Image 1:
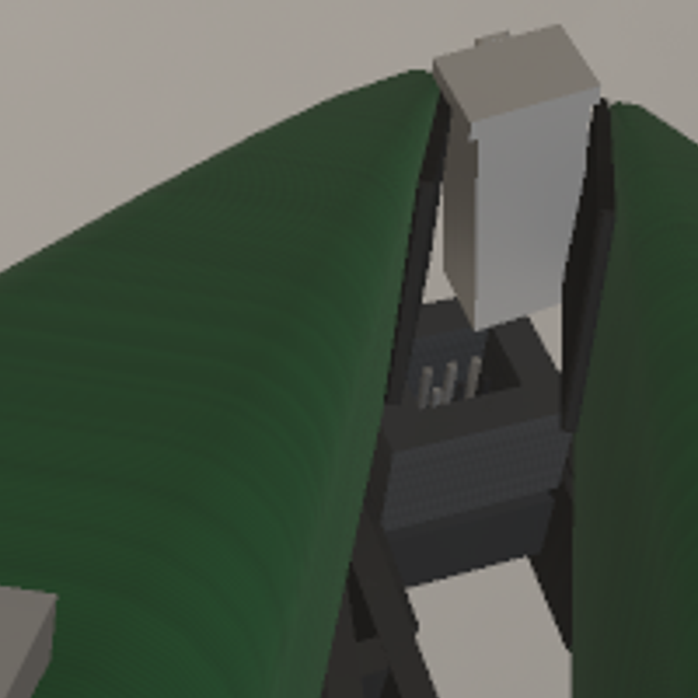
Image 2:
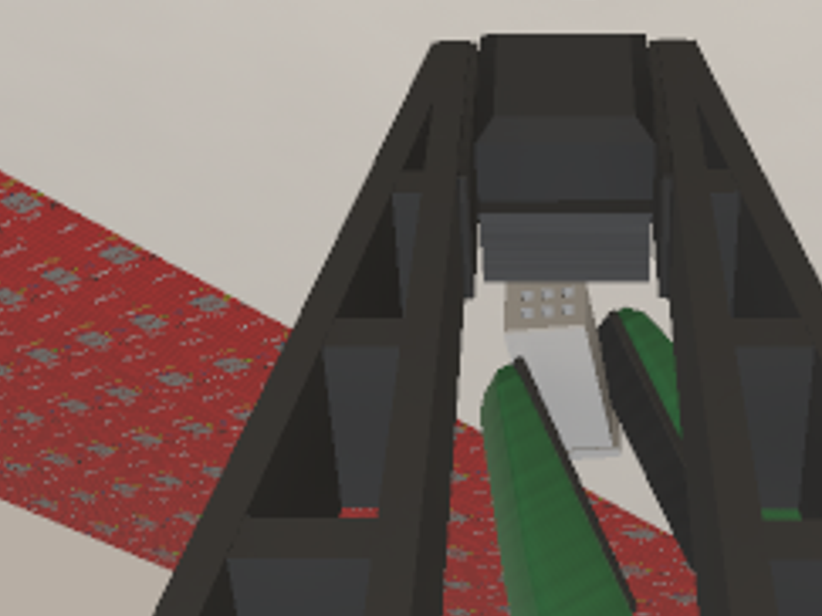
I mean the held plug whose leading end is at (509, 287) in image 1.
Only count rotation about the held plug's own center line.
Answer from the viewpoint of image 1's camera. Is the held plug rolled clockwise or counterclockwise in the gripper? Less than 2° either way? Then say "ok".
Counterclockwise
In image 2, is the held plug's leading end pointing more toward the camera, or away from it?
Toward
